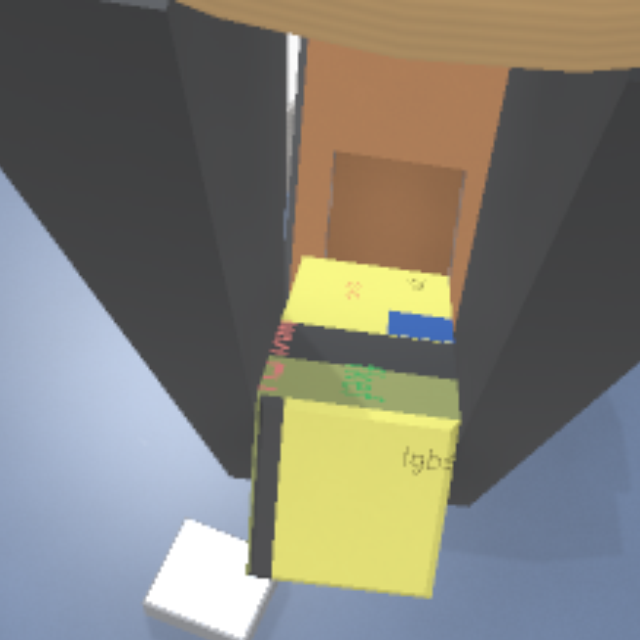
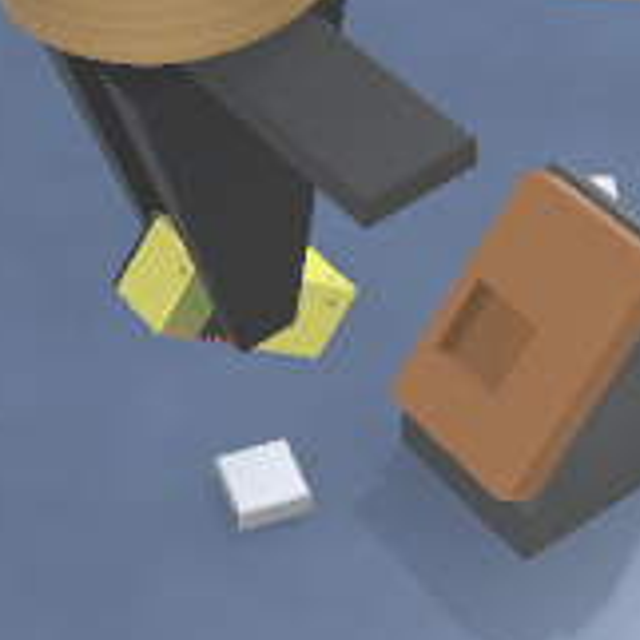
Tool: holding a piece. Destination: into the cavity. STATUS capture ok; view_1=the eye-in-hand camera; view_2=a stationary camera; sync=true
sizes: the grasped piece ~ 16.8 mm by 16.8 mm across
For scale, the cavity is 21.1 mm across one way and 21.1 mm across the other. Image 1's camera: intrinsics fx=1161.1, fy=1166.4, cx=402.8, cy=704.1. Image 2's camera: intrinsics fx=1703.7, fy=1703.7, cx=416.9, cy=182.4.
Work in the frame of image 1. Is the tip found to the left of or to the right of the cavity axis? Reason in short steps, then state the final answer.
Tip at (367, 337), cavity at (392, 231)
Gap along the axis ≈ 60.8 mm
Pushed straight in, it lands at (380, 225)
Its miss has a component of 11.3 px left
Scale that way ≈ 6.15 px/mm
Offset = 11.3 / 6.15 = 1.8 mm
Answer: left

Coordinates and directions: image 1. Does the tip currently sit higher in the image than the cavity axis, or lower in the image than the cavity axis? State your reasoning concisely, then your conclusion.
Tip at (367, 337), cavity at (392, 231)
Gap along the axis ≈ 60.8 mm
Pushed straight in, it lands at (380, 225)
Its miss has a component of 5.8 px toward the top of the picture
Scale that way ≈ 6.53 px/mm
Offset = 5.8 / 6.53 = 0.9 mm
Answer: higher

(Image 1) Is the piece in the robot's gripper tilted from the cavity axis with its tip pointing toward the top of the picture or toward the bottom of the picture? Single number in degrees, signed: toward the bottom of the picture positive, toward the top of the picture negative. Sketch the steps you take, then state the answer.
Tip at (367, 337)
30 mm back along its center line: (356, 430)
If it were straight, that would be at (357, 429)
The difference has a component of 0.6 px toward the bottom of the picture
At about 9.88 px/mm, that's 0.6 / 9.88 = 0.1 mm
Its back end leans asin(0.1 / 30) = 0° that way
Answer: 0

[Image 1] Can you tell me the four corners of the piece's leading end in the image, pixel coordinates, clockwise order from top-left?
(309, 261), (441, 279), (422, 408), (298, 391)

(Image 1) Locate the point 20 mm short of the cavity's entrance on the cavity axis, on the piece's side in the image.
(389, 261)

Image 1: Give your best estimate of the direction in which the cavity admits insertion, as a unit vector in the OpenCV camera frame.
[0.01, -0.56, 0.83]

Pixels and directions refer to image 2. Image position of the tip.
(315, 302)

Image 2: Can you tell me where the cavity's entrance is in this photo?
(484, 339)

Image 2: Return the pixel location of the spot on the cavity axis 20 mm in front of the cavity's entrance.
(434, 330)

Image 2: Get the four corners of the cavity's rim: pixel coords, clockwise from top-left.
(479, 277), (537, 328), (490, 402), (434, 350)

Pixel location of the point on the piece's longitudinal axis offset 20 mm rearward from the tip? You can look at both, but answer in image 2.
(251, 290)

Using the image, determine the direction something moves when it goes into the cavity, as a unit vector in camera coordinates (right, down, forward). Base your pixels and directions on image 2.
[0.60, 0.17, 0.78]

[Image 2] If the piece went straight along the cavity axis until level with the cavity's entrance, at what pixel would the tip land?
(480, 332)
